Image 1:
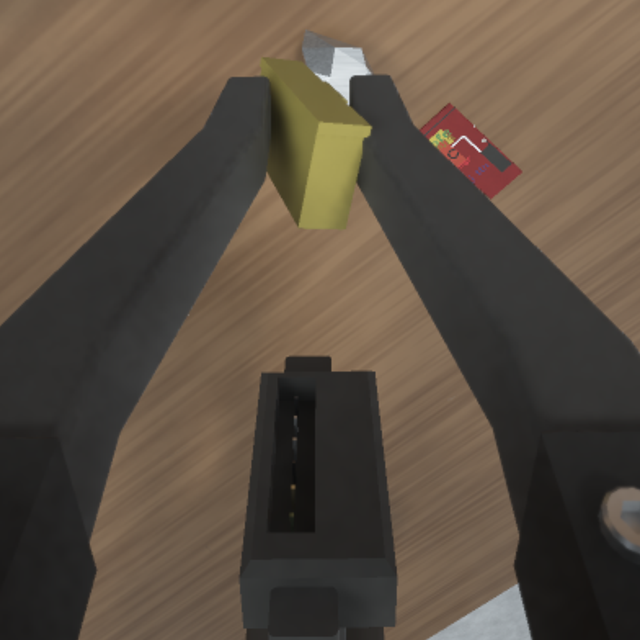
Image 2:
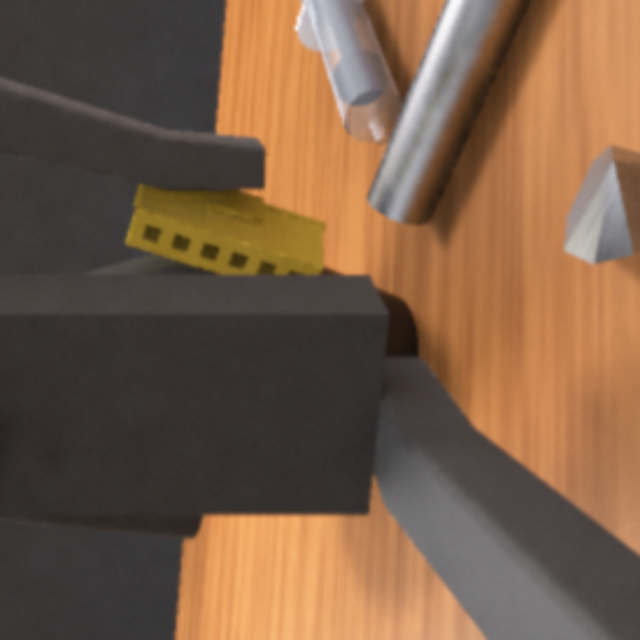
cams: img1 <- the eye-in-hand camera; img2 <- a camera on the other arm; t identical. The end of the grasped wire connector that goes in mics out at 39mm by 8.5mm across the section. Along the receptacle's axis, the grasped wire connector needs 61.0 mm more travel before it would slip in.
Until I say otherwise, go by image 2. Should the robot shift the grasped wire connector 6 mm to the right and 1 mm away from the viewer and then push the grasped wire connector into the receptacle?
Not yet. That move goes the wrong way. Tilt the grasped wire connector's rear end 6° to the left and 11° away from the viewer, pivoting on its leading end. Roll it 17° clockwise, as seen from its rear end. Shift the grasped wire connector 6 mm to the left and 1 mm away from the viewer. Then slide it straight in.
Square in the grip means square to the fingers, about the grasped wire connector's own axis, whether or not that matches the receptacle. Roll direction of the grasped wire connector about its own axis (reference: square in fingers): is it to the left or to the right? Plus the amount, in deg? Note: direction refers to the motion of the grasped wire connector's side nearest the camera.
right, 18°
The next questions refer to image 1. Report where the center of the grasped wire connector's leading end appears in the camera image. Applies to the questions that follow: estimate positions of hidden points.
(291, 181)
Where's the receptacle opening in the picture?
(294, 445)
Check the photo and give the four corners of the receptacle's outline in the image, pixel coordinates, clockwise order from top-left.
(277, 377), (315, 376), (314, 532), (266, 533)
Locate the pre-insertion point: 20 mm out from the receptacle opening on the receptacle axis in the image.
(291, 372)
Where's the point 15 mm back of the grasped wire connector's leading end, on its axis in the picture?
(305, 107)
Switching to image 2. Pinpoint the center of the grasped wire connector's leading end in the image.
(223, 256)
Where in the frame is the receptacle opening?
(190, 399)
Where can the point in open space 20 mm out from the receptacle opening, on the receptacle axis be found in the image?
(191, 343)
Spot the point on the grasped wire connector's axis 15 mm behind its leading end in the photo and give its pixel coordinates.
(228, 220)
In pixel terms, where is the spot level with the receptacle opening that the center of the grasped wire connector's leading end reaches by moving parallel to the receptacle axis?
(235, 393)
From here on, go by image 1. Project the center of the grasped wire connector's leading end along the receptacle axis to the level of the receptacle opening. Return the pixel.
(299, 421)
